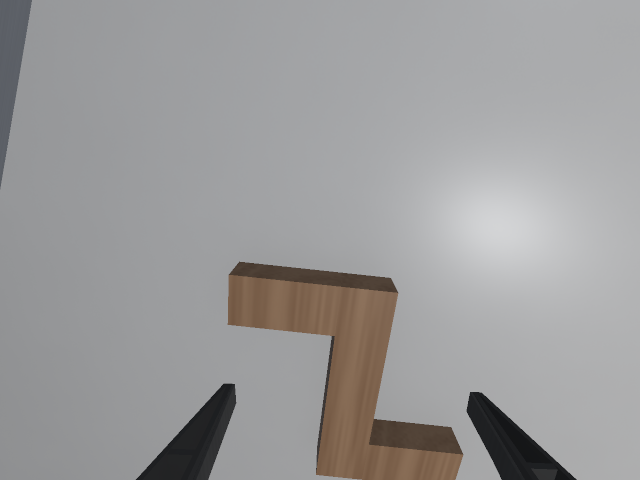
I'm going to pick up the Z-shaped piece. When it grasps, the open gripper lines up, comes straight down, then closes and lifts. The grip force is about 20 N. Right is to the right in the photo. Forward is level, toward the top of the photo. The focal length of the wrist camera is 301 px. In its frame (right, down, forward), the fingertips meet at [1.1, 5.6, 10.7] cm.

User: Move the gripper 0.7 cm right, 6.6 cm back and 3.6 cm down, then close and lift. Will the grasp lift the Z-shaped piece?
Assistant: No.
